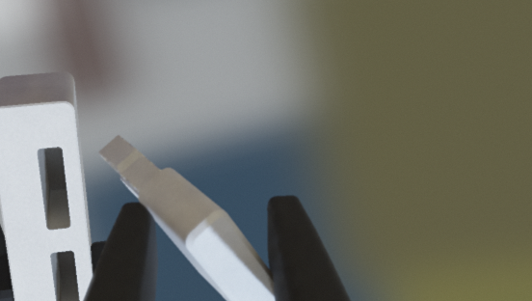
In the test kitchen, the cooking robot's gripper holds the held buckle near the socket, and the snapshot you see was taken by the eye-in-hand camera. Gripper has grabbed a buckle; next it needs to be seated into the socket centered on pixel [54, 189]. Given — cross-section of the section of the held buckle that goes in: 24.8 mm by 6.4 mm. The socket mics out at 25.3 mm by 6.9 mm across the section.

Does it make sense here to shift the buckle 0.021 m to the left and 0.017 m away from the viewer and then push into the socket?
Not yet. Swing the buckle's tail end 19° to the left, pivoting on its leading end. Twist it 31° clockwise, as seen from its tail end. Then make that move, and slide it straight in.
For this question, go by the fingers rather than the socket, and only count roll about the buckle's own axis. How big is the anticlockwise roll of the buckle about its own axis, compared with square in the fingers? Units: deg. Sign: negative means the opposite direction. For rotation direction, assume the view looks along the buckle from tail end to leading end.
31
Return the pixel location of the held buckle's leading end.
[134, 174]
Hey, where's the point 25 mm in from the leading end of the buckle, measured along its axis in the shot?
[181, 217]
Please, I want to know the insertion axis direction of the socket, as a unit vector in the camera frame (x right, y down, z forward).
[-0.19, -0.34, 0.92]
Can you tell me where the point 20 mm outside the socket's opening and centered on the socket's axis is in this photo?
[52, 222]
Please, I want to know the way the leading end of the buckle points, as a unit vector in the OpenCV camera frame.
[-0.50, -0.30, 0.81]
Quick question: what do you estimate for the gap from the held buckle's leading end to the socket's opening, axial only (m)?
0.032
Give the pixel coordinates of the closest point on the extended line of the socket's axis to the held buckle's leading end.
[51, 244]
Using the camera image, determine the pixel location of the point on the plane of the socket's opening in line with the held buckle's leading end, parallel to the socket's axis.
[125, 128]
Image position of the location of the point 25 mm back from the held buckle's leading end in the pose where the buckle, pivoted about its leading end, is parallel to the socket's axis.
[143, 223]
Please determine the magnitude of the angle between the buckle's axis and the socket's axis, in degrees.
19
